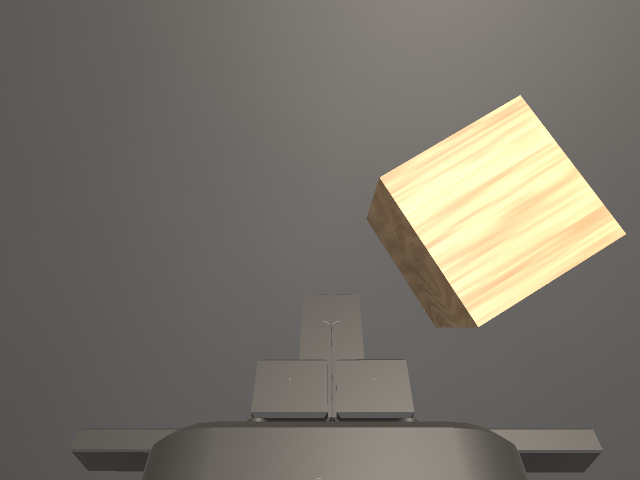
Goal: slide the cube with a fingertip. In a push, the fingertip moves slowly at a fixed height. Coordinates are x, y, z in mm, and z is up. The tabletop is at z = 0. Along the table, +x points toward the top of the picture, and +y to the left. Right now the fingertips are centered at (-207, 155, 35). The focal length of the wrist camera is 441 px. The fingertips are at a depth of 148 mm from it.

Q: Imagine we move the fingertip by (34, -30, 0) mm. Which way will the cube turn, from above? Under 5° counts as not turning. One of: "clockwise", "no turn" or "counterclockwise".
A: clockwise

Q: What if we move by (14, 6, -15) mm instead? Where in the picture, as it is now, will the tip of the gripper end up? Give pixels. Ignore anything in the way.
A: (315, 274)

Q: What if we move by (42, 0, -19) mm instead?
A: (331, 204)

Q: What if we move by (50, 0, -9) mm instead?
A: (330, 176)

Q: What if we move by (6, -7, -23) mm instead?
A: (348, 297)
